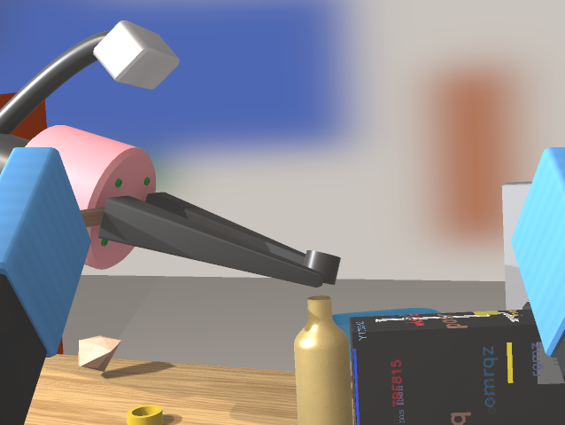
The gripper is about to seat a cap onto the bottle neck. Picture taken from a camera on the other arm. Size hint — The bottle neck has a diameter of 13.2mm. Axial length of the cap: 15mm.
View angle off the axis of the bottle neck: 78°
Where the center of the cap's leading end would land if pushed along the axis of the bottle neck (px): (318, 297)
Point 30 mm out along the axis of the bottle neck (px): (316, 243)
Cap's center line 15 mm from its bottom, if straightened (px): (316, 254)
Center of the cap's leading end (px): (317, 281)
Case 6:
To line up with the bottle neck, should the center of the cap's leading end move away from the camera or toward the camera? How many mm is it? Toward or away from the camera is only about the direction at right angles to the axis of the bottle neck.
Hard to tell from this view: probably between 10.0 mm toward and 1.0 mm away. I'd look again from closer, or from another side.
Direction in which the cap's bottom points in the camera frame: [-0.23, 0.96, -0.14]
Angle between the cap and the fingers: 85°
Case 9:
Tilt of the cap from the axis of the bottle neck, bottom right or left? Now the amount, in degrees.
Left, 16°
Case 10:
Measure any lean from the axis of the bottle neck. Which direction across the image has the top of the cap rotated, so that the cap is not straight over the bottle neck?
Right
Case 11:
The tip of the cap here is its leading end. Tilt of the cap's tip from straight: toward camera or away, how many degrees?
Toward, 12°
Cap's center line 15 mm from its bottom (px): (323, 254)
